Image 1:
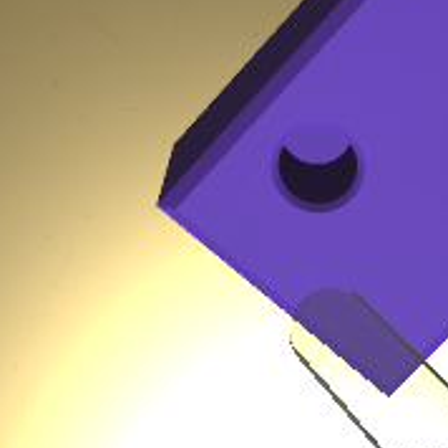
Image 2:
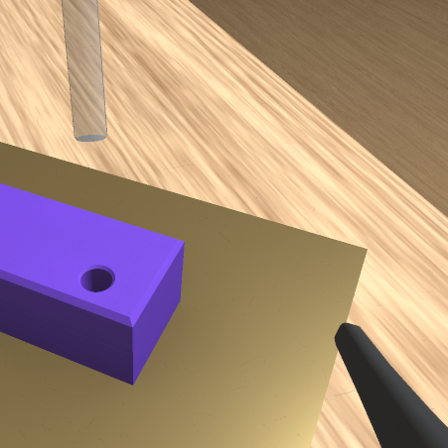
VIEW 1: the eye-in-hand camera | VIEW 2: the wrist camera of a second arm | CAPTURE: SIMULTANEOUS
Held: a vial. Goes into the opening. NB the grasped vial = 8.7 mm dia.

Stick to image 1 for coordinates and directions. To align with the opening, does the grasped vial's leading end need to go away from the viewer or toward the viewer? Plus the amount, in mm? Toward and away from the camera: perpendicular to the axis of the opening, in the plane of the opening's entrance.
1.2 mm toward

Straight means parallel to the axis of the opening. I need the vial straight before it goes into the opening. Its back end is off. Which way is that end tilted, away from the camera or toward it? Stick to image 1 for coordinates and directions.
Away from the camera.

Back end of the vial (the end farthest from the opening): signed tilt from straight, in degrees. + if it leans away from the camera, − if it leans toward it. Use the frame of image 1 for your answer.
4°

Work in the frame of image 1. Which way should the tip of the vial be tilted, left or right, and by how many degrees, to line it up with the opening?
Right, 20 degrees

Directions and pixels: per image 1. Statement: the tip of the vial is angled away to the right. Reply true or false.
false

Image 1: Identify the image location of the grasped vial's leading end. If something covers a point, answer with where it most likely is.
[326, 325]

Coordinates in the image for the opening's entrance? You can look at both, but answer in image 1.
[318, 167]

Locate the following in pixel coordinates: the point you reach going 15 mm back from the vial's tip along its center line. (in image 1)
[386, 388]

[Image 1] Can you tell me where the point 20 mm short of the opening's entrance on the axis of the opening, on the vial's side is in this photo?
[319, 213]

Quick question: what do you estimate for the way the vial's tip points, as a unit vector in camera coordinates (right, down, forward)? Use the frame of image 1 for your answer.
[-0.45, -0.43, 0.78]

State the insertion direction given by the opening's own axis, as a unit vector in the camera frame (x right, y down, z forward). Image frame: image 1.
[-0.12, -0.42, 0.90]

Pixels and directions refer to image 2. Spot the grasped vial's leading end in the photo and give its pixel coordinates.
[91, 138]

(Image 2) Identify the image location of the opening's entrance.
[96, 278]

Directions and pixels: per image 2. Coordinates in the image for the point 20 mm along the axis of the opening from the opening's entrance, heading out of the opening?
[93, 232]

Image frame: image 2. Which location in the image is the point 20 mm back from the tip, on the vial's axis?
[84, 59]

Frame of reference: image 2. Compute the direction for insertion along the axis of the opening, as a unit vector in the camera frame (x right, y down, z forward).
[0.00, 0.72, 0.69]

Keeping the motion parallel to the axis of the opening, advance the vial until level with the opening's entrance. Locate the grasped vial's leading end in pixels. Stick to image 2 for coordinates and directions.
[99, 276]

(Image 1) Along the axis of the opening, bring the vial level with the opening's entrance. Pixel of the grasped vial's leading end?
[320, 176]

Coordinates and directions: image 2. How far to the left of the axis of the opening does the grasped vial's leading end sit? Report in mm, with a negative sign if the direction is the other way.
-1.1
